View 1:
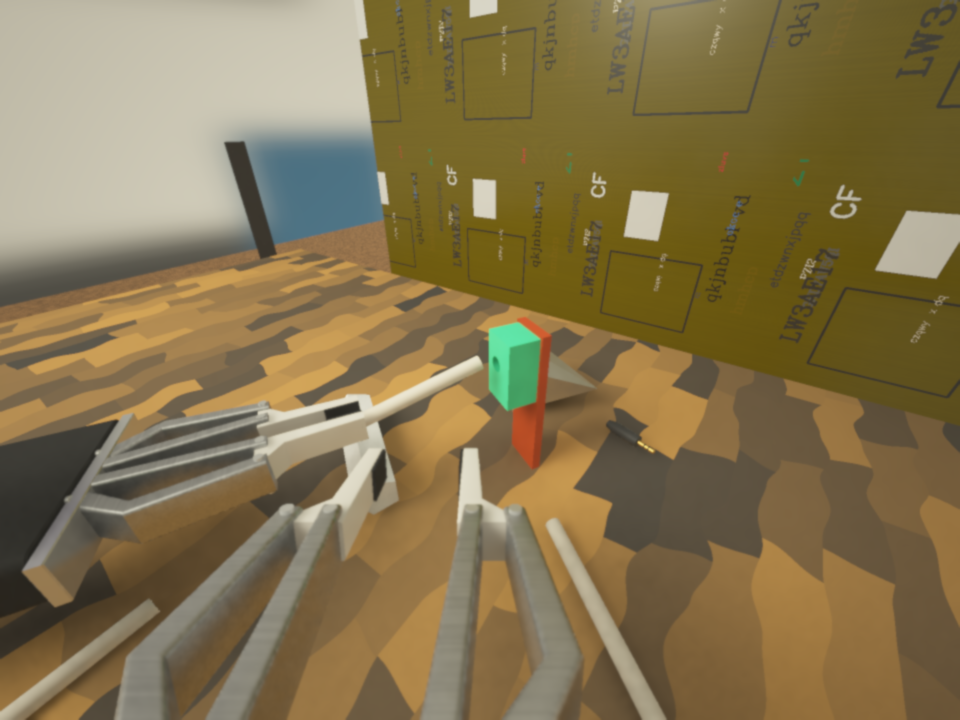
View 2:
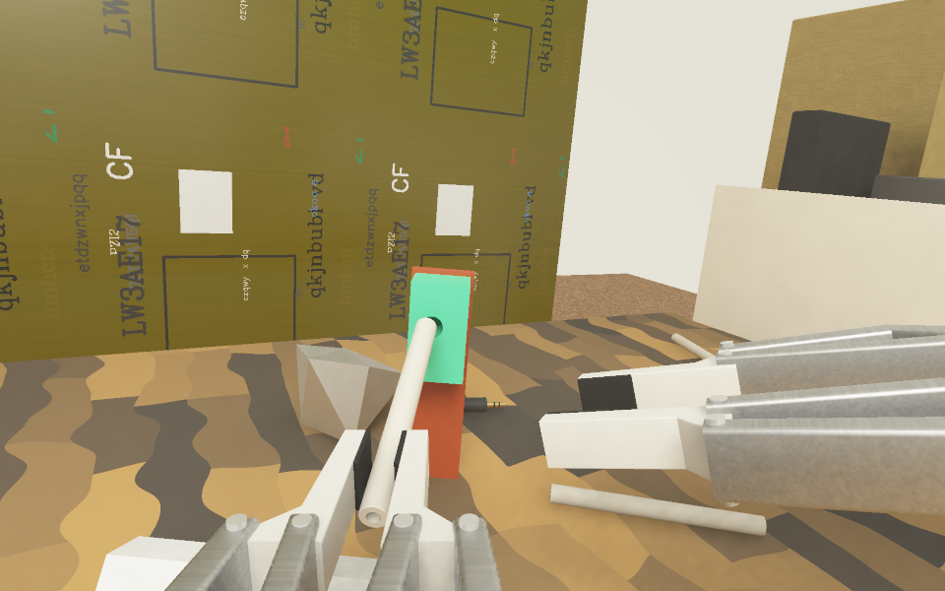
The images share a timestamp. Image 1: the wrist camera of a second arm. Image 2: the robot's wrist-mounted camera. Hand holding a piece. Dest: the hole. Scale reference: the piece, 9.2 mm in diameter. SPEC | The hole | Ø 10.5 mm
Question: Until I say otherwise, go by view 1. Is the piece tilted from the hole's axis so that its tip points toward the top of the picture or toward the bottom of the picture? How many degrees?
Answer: Up, 12 degrees
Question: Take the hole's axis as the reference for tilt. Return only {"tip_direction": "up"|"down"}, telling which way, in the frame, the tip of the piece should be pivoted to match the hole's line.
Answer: {"tip_direction": "down"}
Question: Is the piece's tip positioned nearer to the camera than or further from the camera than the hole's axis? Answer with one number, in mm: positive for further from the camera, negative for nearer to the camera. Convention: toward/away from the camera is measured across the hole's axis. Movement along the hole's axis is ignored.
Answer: -0.6
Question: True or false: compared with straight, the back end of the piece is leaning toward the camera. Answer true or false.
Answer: false
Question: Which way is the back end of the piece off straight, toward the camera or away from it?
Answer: Away from the camera, by 12°.
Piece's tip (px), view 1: [480, 362]
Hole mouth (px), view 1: [496, 364]
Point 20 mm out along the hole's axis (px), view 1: [467, 371]
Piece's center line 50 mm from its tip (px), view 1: [407, 398]
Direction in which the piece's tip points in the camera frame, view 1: [0.89, -0.44, 0.15]
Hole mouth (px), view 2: [431, 327]
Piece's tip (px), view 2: [426, 326]
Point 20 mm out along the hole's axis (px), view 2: [428, 340]
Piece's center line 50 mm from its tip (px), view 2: [405, 400]
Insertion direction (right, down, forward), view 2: [0.00, -0.23, 0.97]
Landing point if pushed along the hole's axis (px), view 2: [428, 320]
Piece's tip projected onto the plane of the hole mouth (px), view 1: [495, 358]
